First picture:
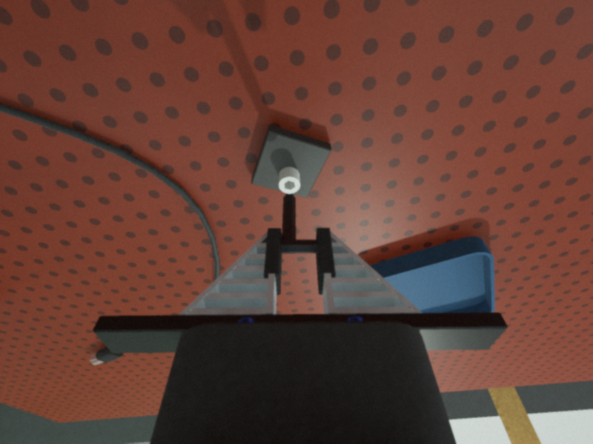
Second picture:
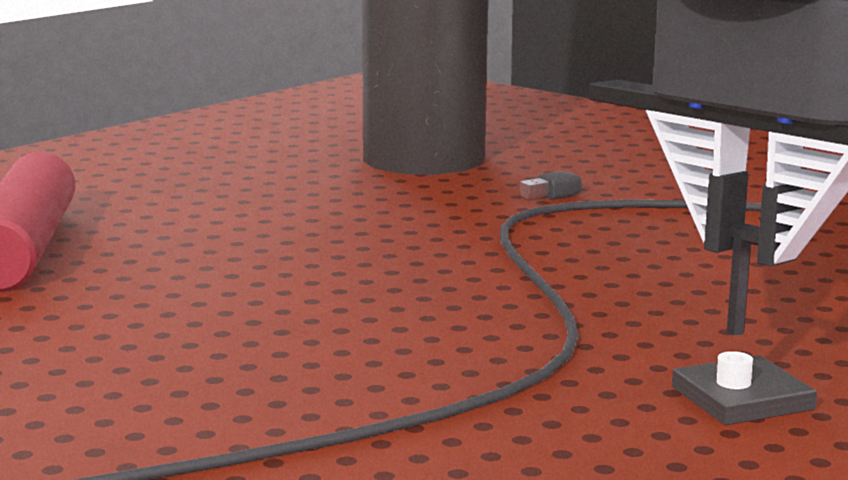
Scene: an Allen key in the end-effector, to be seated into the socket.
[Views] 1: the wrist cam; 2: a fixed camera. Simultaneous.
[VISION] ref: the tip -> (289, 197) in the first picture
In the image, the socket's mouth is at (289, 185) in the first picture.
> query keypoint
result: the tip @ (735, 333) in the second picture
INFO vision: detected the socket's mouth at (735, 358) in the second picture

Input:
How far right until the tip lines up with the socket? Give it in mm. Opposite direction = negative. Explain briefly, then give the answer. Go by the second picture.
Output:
Tip at (735, 333), socket at (735, 358)
Gap along the axis ≈ 9.0 mm
Pushed straight in, it lands at (733, 358)
Its miss has a component of 1.7 px left
Scale that way ≈ 3.08 px/mm
Offset = 1.7 / 3.08 = 0.6 mm
=> 0.6
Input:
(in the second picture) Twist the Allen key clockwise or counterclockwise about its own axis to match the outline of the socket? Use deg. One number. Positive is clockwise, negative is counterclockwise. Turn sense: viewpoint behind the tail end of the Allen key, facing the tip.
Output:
20
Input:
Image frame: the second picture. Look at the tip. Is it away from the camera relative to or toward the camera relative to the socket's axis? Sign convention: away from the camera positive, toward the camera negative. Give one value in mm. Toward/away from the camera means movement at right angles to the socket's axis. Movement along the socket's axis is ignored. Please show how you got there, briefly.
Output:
The second picture: tip at (735, 333), socket at (735, 358)
The first picture: tip at (289, 197), socket at (289, 185)
Let g be the gap along the axis, d the offset away from the second picture's camera, and s the offset to the right in the second picture
s ≈ -0.5 mm
In the second picture it looks 8.2 mm out along the axis: 0.93 g + 0.37 d = 8.2
In the first picture it looks 6.1 mm out along the axis: 0.63 g - 0.63 d - 0.45 s = 6.1
Solving: g = 9.0 mm, d = -0.4 mm
=> -0.4
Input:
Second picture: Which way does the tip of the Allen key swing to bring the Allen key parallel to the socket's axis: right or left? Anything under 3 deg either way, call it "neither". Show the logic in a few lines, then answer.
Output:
Tip at (735, 333)
30 mm back along its center line: (742, 244)
If it were straight, that would be at (740, 246)
The difference has a component of 1.0 px right
At about 3.15 px/mm, that's 1.0 / 3.15 = 0.3 mm
Its tail end leans asin(0.3 / 30) = 1° that way, so its tip points left
=> neither
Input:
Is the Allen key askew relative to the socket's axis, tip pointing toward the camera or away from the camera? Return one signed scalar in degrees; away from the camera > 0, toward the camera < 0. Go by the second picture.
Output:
-4
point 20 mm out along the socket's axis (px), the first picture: (290, 211)
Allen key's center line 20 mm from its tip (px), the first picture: (289, 224)
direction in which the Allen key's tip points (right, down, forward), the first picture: [-0.01, -0.68, 0.74]
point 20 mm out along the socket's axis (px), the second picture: (739, 301)
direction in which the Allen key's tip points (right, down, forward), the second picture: [-0.02, 0.97, 0.24]
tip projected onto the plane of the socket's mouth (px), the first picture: (289, 186)
